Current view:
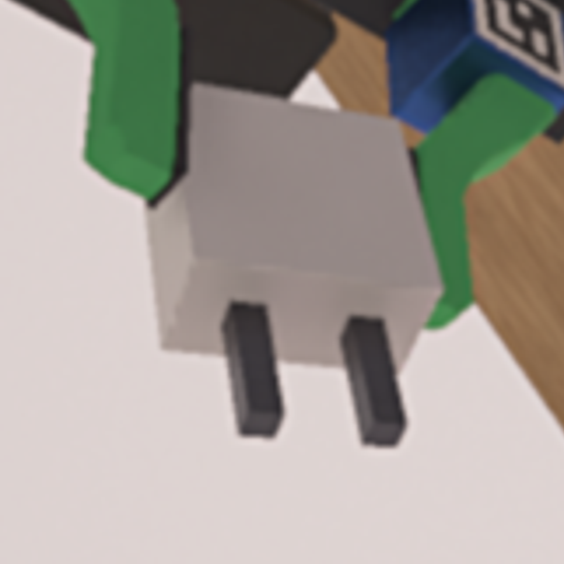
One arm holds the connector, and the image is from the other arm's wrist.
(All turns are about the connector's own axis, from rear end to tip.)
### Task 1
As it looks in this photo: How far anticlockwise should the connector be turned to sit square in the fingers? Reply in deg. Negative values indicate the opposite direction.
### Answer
-18
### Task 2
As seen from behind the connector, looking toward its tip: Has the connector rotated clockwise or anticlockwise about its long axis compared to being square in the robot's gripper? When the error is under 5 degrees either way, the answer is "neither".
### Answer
clockwise
